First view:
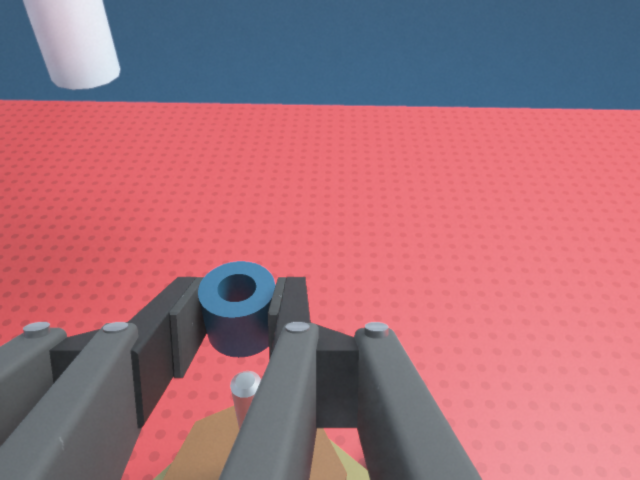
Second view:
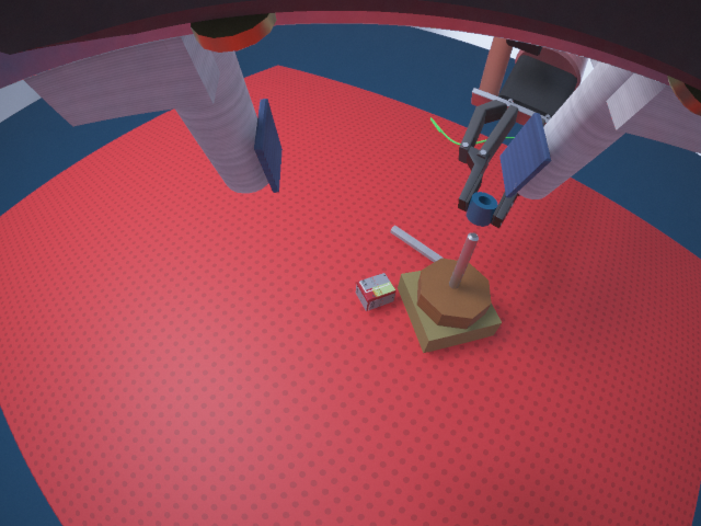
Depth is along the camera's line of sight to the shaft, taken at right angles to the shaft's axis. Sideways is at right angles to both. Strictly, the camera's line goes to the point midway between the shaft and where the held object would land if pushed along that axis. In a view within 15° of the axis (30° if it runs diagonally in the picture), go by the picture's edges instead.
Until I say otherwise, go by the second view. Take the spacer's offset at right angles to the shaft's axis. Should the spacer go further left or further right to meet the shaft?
right
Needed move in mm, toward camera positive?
-3.3 mm
